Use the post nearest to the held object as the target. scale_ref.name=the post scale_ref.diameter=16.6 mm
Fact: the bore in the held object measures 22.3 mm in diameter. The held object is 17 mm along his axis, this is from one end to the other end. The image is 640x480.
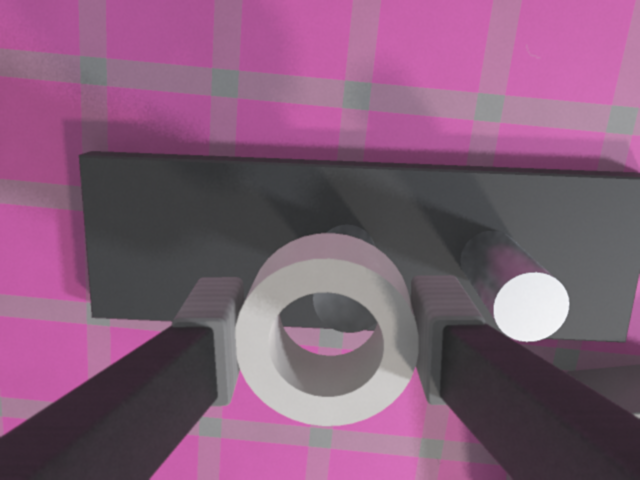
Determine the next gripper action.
Move the held object 5 mm to the right. Then push it straight on.
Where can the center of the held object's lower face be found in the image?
(329,310)
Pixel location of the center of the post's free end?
(349,299)
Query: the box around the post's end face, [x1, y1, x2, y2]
[313, 264, 386, 332]
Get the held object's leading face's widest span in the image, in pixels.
160
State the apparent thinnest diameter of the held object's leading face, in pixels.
147
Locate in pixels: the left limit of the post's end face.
(313,299)
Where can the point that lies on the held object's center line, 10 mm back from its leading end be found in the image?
(327,329)
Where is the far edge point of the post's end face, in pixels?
(350,333)
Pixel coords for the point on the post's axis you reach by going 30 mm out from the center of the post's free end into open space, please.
(353,362)
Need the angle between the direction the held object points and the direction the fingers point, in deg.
3
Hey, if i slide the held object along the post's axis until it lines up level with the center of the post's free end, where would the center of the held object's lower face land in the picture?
(329,303)
